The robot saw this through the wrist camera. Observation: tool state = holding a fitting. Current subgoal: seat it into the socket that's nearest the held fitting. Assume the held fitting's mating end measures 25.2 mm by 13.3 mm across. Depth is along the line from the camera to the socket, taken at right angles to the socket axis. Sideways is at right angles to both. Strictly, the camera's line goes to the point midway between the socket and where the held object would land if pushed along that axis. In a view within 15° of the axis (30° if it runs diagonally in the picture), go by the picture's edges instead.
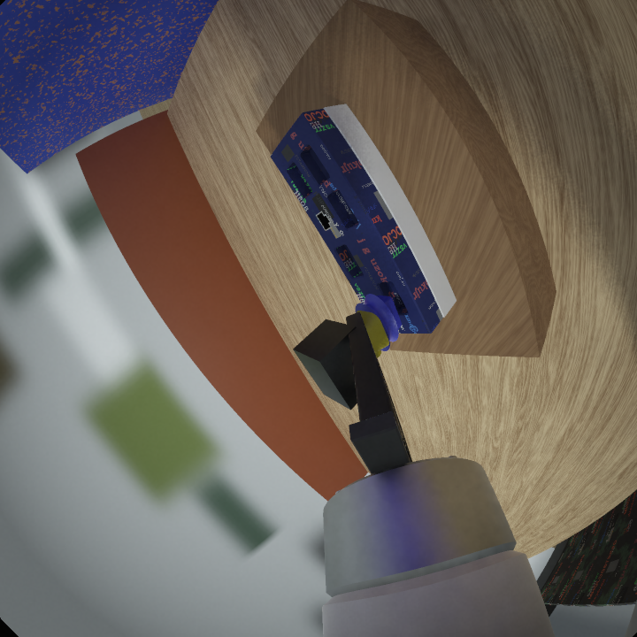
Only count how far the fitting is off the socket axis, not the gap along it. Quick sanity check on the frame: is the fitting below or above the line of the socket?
Below

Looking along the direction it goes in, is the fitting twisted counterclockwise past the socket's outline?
No.

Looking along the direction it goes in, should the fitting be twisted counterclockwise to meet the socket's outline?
Yes.

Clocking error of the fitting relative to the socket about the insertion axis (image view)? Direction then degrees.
CW 12.2 deg

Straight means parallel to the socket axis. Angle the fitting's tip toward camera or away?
away
